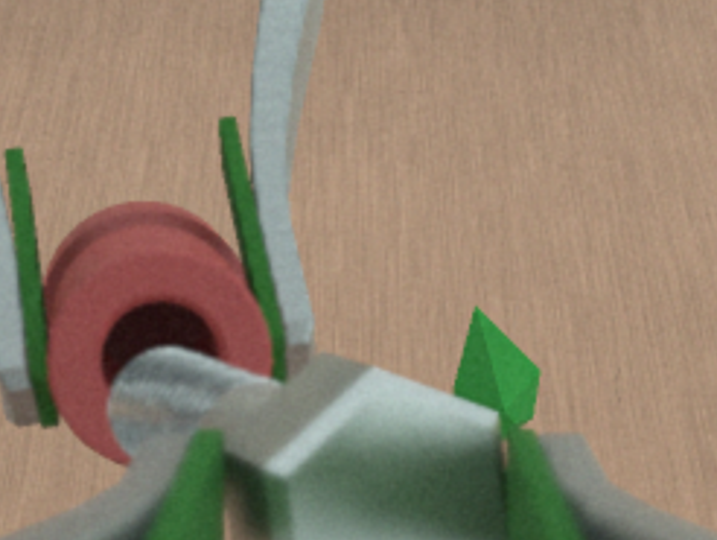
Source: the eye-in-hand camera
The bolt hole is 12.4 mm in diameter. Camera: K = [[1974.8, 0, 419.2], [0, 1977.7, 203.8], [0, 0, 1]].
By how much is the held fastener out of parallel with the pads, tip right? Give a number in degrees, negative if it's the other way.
-23
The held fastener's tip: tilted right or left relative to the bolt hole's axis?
Left
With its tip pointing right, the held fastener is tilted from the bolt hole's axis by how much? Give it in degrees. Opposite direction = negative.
-15
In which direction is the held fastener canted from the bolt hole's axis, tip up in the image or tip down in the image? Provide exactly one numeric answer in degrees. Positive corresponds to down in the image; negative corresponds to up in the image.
1
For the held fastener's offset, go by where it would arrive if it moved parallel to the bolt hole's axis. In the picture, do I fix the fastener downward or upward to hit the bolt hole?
Fix it upward in the picture.
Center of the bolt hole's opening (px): (160, 361)
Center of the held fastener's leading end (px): (164, 406)
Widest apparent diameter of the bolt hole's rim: 120 px
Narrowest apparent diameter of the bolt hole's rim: 117 px
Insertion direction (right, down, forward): [-0.17, -0.07, 0.98]
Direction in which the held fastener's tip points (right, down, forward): [-0.42, -0.05, 0.91]
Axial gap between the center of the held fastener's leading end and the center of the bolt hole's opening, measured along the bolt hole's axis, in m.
Can't tell exactly when looking along the axis: about 0.0050 to 0.0270 m. A side view would settle it.
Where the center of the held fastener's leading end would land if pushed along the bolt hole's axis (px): (159, 387)
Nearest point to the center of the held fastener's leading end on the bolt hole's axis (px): (165, 378)
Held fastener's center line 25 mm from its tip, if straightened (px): (177, 455)
